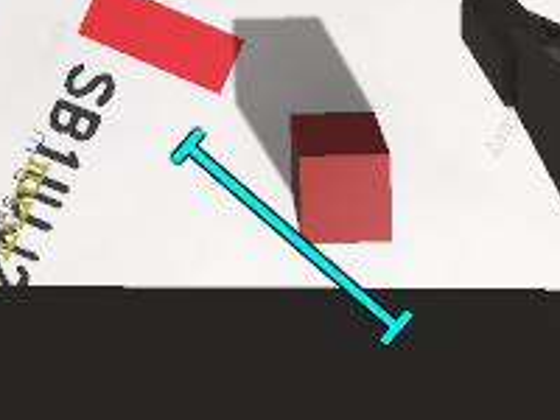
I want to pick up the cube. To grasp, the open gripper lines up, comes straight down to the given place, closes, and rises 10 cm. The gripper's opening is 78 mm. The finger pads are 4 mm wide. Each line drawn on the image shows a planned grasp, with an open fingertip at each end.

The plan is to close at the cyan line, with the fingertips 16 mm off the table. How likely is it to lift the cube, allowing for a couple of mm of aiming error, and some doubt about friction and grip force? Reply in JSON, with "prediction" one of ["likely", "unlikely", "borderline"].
{"prediction": "unlikely"}
